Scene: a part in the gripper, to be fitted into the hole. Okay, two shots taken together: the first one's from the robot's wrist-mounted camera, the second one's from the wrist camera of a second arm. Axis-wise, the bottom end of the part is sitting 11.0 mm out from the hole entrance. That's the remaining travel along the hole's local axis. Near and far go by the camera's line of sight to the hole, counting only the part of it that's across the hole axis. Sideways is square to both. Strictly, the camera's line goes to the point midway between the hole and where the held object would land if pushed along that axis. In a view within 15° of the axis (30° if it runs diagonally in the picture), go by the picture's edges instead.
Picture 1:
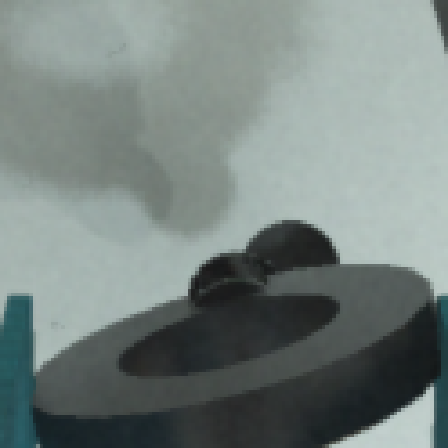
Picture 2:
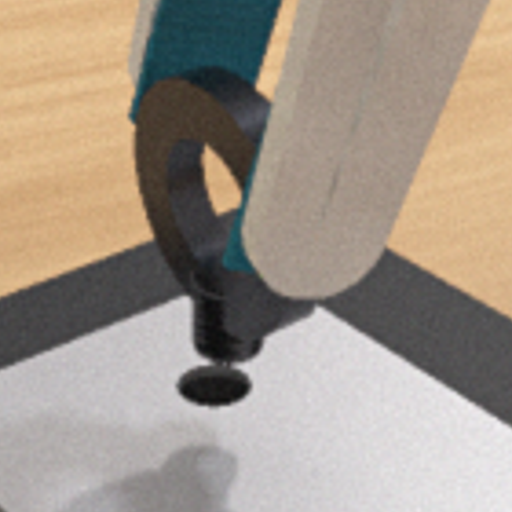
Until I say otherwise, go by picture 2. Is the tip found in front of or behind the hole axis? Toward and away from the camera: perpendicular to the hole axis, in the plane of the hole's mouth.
in front

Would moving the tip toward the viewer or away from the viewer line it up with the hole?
away

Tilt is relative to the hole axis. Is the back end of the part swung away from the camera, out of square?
No

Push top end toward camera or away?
away

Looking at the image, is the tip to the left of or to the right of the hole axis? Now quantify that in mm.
right, 2.1 mm

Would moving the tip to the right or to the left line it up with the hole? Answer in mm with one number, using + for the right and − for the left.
-2.1
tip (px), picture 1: [237, 300]
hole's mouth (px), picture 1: [289, 271]
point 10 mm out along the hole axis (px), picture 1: [303, 297]
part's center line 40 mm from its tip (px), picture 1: [237, 433]
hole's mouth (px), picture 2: [214, 385]
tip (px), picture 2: [228, 343]
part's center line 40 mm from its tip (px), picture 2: [226, 88]
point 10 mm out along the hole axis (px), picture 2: [212, 324]
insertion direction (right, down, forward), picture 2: [0.05, 0.90, 0.42]
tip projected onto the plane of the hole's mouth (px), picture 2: [230, 411]
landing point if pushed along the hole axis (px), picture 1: [225, 271]

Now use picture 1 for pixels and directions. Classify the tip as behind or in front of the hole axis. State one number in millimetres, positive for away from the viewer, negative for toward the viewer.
-2.9

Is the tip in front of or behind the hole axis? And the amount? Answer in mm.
in front, 2.9 mm
